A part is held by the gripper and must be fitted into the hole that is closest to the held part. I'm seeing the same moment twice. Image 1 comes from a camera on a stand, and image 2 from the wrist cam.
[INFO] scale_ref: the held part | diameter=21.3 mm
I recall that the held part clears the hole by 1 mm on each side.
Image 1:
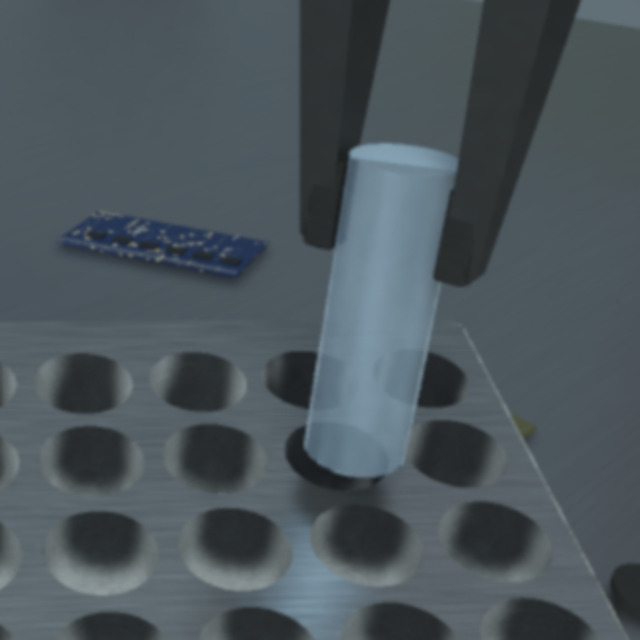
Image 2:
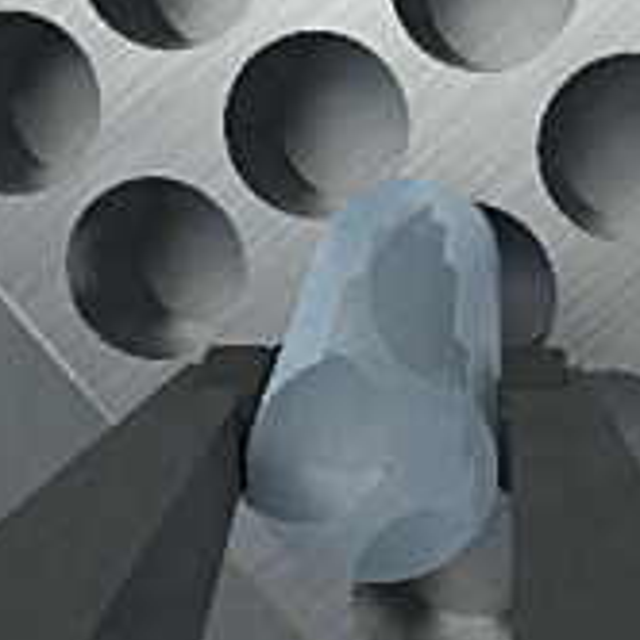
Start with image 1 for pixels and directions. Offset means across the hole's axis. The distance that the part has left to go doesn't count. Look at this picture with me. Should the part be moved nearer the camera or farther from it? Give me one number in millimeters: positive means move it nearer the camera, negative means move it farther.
-6 mm

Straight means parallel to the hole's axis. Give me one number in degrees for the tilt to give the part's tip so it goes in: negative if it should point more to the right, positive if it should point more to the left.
+3°

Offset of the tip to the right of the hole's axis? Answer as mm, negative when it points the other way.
4

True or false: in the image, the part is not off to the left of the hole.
True

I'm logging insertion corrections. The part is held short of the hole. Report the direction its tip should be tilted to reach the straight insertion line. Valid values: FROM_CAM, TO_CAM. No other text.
FROM_CAM

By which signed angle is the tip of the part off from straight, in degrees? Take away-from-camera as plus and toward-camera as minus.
-11°
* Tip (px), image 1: (353, 454)
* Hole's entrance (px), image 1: (336, 455)
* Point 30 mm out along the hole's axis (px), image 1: (361, 346)
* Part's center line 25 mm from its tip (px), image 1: (372, 347)
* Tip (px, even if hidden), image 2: (409, 261)
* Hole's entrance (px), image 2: (462, 294)
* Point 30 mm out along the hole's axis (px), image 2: (423, 330)
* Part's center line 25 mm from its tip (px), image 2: (397, 327)
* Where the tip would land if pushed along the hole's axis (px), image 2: (418, 255)
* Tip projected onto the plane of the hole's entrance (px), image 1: (348, 476)

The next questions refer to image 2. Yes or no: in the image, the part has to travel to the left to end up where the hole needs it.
No

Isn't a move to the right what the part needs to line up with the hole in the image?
Yes
